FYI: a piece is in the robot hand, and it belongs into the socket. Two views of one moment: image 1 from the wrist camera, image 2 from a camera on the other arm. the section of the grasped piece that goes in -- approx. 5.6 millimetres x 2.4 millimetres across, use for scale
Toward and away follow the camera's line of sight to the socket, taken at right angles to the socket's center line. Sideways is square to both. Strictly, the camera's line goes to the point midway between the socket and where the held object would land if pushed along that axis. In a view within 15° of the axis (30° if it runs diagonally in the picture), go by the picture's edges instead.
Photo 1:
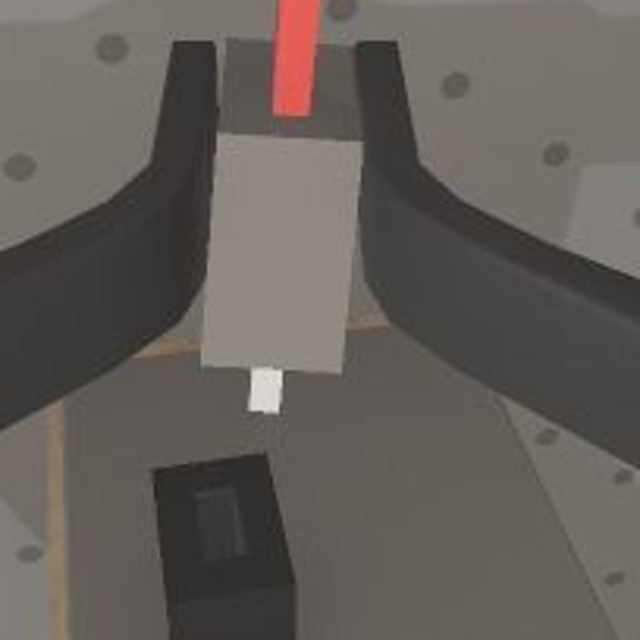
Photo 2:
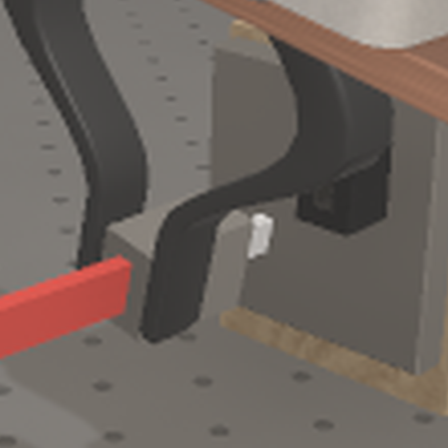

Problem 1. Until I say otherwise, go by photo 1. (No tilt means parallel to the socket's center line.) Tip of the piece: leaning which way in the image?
Left
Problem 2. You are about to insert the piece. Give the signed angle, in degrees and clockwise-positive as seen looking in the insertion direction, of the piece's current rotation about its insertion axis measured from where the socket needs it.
+11°
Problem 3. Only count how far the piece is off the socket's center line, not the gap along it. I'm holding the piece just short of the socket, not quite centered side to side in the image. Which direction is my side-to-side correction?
Leftward.
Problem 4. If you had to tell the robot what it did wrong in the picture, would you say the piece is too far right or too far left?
I'd say it's too far right.
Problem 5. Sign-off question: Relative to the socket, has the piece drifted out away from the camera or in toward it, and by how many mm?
Out away from the camera, 7.2 mm
